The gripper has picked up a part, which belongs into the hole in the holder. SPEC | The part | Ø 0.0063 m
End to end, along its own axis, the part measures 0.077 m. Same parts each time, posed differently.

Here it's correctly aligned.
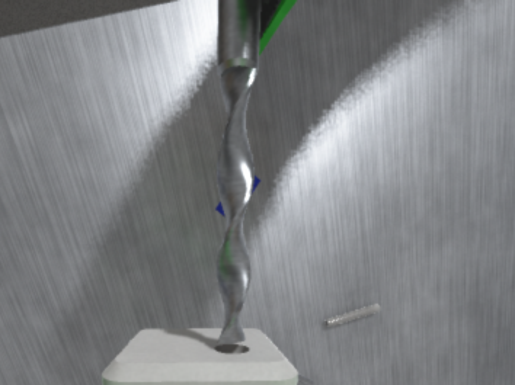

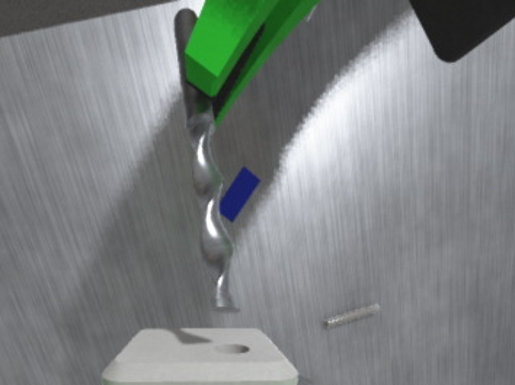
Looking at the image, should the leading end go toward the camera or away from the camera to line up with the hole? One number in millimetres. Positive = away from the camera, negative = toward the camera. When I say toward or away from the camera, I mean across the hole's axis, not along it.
2.1
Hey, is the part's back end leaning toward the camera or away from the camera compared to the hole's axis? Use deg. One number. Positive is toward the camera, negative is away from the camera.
-31.2
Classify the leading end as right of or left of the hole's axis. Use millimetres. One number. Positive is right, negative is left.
-1.3
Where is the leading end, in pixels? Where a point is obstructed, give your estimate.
(225, 310)
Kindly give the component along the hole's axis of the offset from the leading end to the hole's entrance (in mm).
7.8

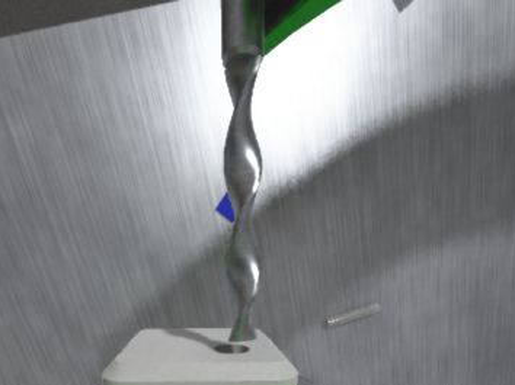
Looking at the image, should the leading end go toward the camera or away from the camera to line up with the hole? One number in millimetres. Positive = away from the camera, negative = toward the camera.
3.2
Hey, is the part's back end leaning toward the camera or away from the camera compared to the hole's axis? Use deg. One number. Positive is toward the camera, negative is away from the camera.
-3.7
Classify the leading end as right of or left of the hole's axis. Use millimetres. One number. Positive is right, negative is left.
2.0
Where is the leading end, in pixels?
(243, 339)
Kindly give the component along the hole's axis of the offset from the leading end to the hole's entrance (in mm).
2.7

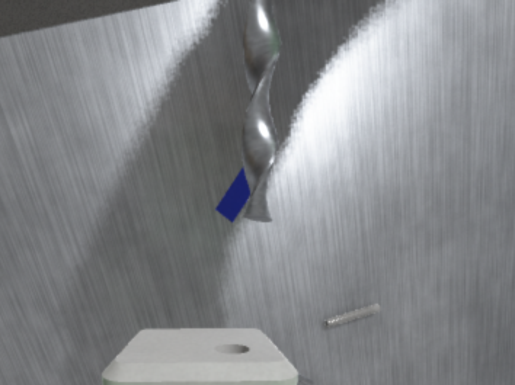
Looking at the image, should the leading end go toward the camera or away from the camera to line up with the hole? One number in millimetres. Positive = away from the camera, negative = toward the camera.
-1.5
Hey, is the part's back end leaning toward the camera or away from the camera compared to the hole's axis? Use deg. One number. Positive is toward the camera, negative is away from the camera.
-11.0
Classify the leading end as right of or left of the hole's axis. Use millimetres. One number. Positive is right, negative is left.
4.0
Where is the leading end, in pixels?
(258, 218)
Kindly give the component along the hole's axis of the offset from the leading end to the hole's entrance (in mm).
23.5
